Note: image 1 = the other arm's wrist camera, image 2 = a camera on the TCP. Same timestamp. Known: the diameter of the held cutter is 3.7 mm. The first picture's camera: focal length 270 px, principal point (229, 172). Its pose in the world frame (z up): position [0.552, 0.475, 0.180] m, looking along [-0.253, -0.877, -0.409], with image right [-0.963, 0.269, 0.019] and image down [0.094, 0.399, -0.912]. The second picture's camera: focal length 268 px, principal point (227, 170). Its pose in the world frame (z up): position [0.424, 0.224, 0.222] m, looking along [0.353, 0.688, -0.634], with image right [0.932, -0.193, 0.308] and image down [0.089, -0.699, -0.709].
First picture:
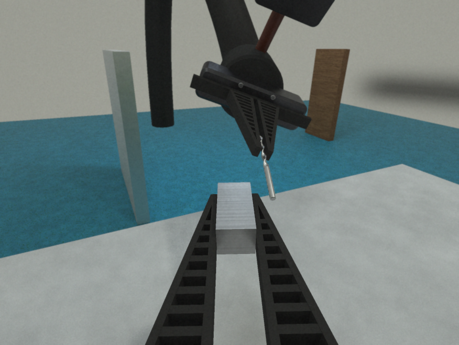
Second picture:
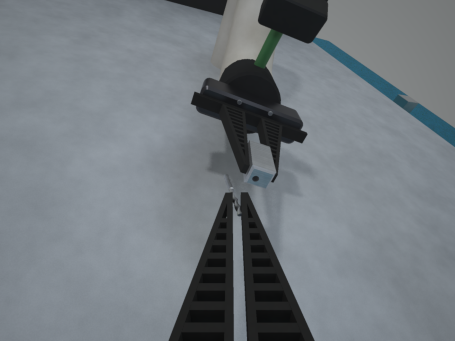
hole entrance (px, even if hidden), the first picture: (238, 194)
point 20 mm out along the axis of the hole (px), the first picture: (237, 175)
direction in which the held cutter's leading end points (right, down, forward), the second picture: [-0.14, -0.32, 0.94]
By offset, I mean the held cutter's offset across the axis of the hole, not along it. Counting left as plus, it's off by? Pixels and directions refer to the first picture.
-19.2 mm
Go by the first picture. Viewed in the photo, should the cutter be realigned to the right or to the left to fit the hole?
Left
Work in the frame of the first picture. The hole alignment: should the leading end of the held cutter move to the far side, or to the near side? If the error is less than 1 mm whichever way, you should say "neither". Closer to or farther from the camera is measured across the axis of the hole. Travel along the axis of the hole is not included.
near side
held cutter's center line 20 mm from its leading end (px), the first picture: (267, 173)
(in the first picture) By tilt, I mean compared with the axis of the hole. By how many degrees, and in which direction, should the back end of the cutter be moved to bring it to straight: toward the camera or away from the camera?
17°, away from the camera
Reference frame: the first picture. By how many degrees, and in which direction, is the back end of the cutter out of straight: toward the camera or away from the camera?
17°, toward the camera
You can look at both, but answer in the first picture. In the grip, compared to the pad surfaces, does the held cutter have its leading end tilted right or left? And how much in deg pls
right, 9 degrees
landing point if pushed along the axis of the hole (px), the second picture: (226, 175)
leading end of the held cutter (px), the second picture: (226, 176)
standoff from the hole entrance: 0.7 mm
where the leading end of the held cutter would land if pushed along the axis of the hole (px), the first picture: (273, 199)
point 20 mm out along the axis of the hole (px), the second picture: (258, 197)
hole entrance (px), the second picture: (255, 178)
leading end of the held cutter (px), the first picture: (273, 199)
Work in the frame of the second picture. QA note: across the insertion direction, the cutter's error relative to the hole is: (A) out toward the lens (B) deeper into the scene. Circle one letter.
A
